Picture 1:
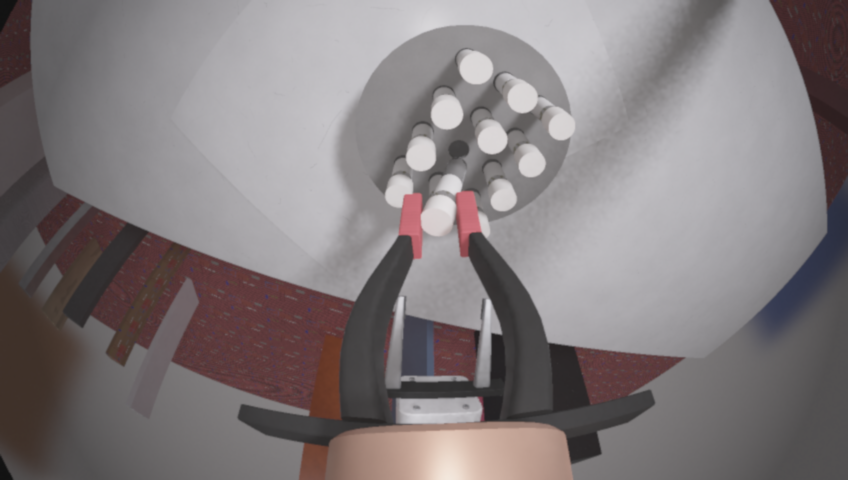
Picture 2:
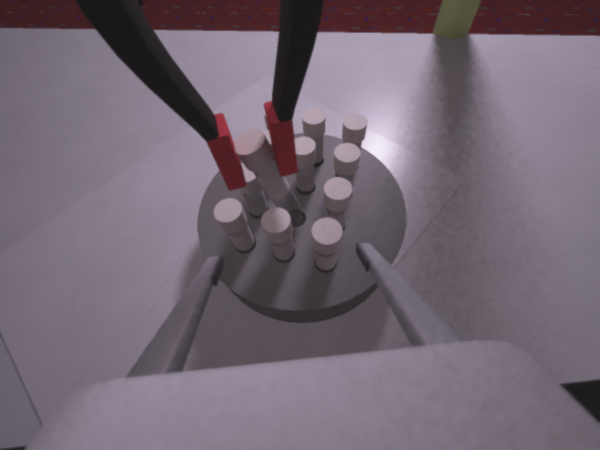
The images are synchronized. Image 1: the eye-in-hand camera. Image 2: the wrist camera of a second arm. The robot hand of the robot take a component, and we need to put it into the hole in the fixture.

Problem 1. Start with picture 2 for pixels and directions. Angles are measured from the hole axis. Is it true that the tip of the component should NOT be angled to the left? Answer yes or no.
no
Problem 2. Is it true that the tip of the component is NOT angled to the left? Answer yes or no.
yes
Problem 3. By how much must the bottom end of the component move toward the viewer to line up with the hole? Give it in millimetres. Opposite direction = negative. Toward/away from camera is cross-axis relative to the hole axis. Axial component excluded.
-6.1
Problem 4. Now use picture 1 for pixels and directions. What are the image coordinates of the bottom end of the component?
(459, 160)
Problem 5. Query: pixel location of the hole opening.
(458, 149)
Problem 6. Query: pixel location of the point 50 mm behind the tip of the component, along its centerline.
(447, 191)
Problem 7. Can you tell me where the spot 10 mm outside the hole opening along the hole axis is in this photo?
(459, 155)
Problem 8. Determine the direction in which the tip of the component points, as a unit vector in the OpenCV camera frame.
[0.22, -0.61, 0.76]
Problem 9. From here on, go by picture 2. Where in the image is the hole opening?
(295, 218)
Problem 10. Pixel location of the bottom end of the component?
(298, 221)
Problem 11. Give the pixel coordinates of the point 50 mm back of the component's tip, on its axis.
(273, 181)
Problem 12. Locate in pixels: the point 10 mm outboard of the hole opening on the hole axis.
(294, 211)
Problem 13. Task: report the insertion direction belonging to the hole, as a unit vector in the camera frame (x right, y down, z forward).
[0.06, 0.50, 0.86]
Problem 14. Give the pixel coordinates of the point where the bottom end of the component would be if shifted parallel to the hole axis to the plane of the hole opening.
(298, 224)
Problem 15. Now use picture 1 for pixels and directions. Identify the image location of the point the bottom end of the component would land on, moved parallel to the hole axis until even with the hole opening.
(459, 157)
